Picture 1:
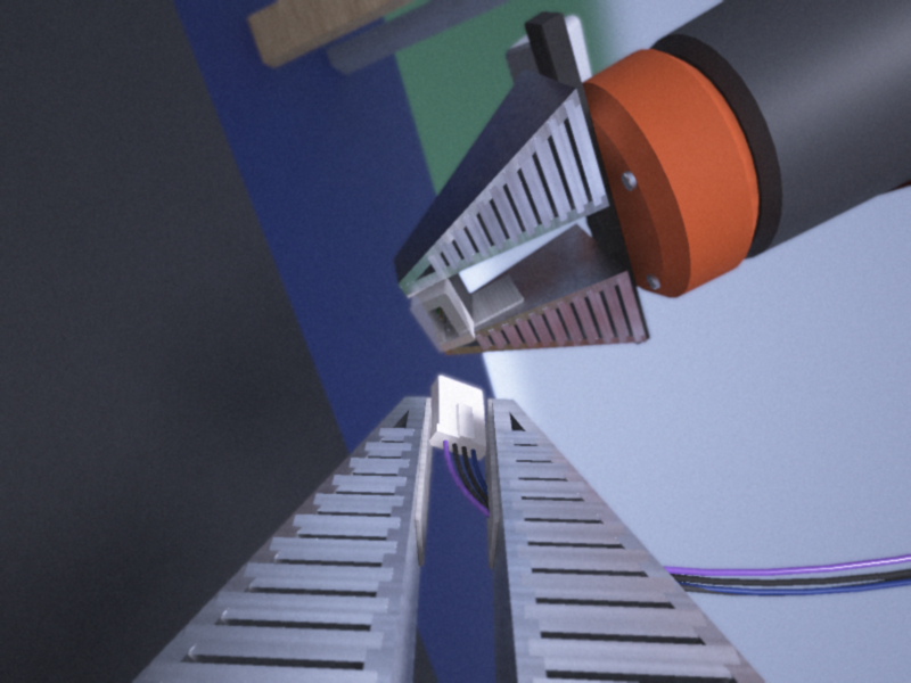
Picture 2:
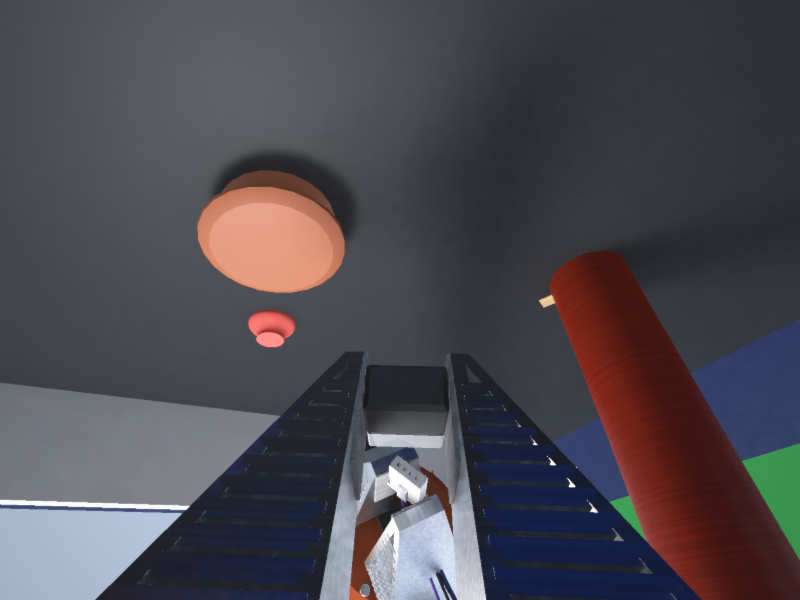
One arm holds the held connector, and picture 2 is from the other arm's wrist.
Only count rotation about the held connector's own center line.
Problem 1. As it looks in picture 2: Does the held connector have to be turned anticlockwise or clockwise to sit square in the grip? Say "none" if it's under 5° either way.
Clockwise

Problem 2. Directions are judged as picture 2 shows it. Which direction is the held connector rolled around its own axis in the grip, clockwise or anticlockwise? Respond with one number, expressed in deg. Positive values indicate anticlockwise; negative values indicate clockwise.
28

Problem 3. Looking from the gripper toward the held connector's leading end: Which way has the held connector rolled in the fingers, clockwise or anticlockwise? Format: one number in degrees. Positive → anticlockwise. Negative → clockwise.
-28
